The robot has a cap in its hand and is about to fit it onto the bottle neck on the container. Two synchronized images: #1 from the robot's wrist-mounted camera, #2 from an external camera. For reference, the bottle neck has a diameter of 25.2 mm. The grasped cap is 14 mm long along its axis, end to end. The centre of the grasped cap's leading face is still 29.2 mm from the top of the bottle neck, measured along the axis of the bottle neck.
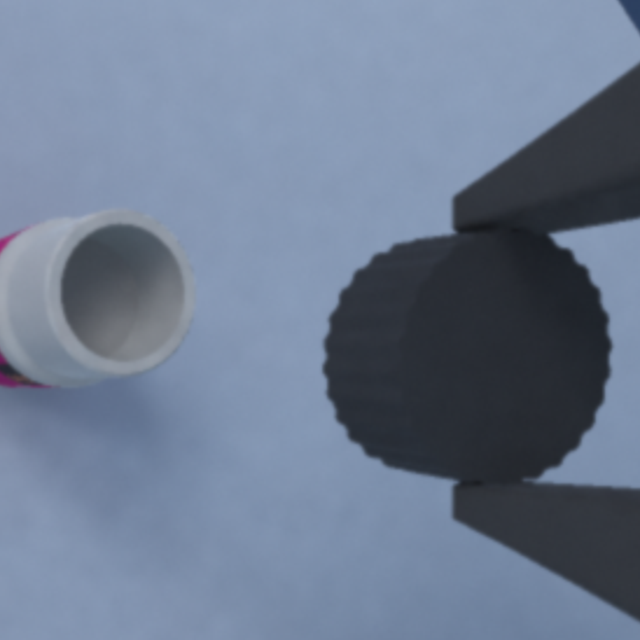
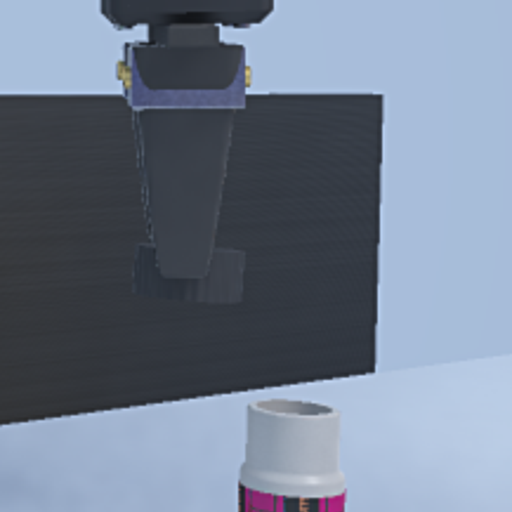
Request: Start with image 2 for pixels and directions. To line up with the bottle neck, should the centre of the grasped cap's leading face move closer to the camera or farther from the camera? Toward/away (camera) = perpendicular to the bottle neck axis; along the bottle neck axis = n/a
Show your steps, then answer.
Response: Image 2: leading end at [186, 296], bottle neck at [293, 407]
Image 1: leading end at [423, 356], bottle neck at [123, 292]
Let g be the gap along the axis, d the offset away from image 2's camera, and s the offset to the right in image 2
s ≈ -30.1 mm
In image 2 it looks 29.8 mm out along the axis: 0.98 g + 0.18 d + 0.01 s = 29.8
In image 1 it looks 15.6 mm across the axis (down is positive): 0.95 d - 0.3 s = 15.6
Solving: g = 29.4 mm, d = 6.9 mm
Answer: closer
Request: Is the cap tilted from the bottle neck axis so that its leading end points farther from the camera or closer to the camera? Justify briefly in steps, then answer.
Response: If it were straight, the cap would be seen about 83° from end-on
It's seen about 85° from end-on
Its rear end leans 85 - 83 = 2° farther from the camera, so its leading end points closer to the camera
Answer: closer
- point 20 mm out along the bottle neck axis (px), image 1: [192, 279]
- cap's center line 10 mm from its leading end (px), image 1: [480, 357]
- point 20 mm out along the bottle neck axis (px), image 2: [295, 337]
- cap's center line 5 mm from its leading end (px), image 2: [187, 279]
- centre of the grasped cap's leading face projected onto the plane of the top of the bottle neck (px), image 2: [183, 395]
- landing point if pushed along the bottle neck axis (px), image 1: [290, 361]
